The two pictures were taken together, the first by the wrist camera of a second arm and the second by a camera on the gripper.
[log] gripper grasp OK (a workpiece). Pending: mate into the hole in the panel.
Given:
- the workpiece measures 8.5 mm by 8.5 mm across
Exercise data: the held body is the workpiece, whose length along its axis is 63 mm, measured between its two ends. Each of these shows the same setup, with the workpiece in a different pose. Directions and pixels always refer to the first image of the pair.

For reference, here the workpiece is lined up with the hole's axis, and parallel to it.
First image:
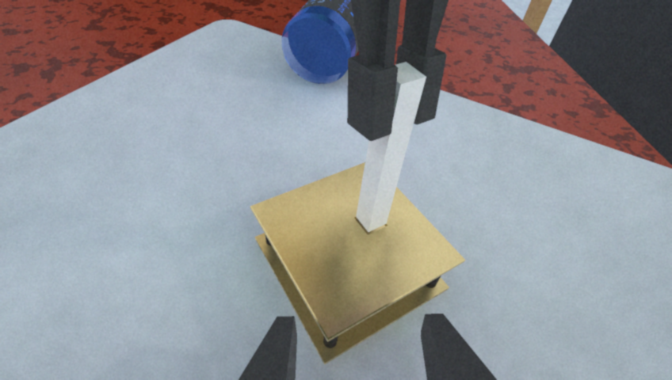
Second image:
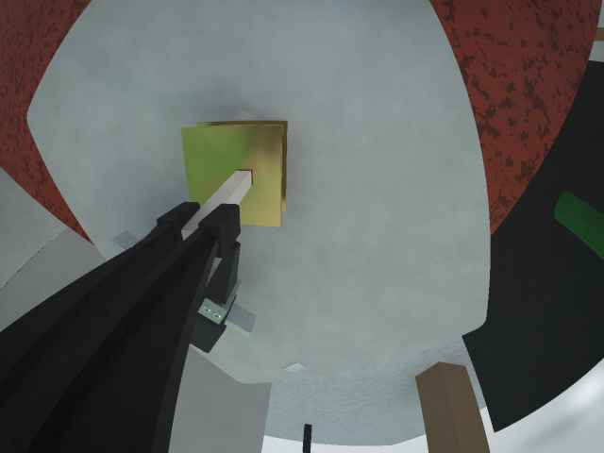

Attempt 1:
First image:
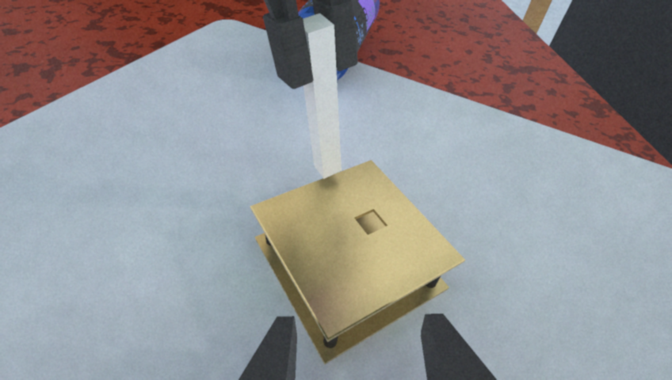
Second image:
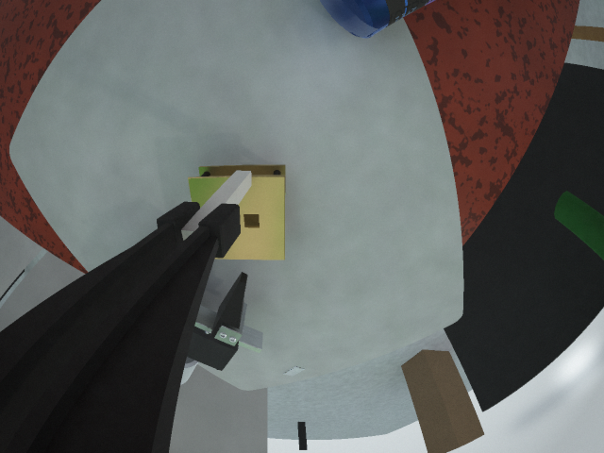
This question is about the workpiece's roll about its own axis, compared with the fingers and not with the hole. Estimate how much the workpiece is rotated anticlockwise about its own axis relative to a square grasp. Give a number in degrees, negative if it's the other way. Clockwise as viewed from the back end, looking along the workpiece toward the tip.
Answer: -1
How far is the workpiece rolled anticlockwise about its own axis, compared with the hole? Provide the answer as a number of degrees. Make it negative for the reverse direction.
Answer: -1
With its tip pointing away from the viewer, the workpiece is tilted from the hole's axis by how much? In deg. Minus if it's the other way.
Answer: 4
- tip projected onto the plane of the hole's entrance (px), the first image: (327, 174)
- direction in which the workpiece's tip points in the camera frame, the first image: [0.05, 0.63, 0.78]

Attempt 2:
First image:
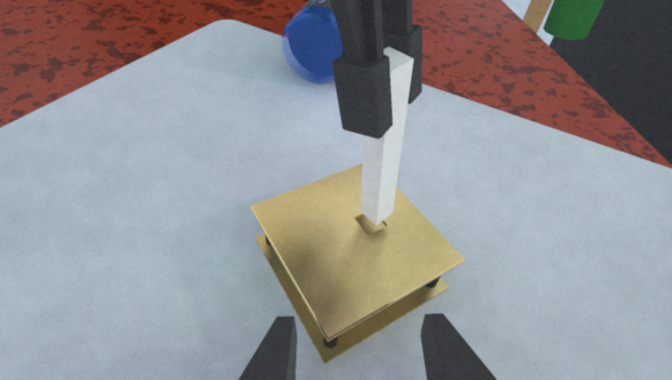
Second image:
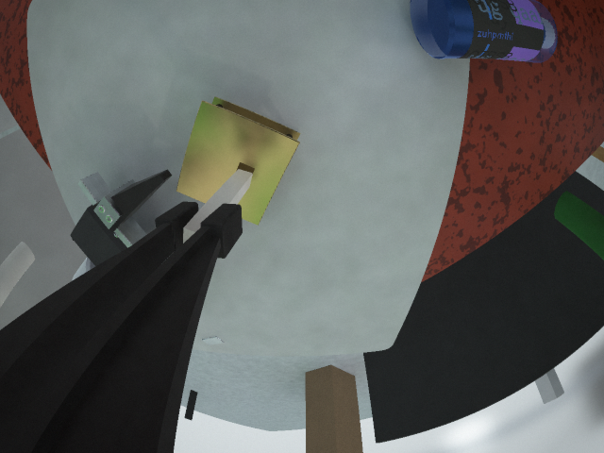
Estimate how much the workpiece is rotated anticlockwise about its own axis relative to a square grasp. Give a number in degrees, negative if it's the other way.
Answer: -15
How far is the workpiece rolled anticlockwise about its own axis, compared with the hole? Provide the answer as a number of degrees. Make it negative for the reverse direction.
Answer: 10
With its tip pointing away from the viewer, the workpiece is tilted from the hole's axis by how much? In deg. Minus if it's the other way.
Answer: 2
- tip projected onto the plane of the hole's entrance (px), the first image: (374, 221)
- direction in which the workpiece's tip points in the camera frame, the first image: [0.03, 0.66, 0.75]
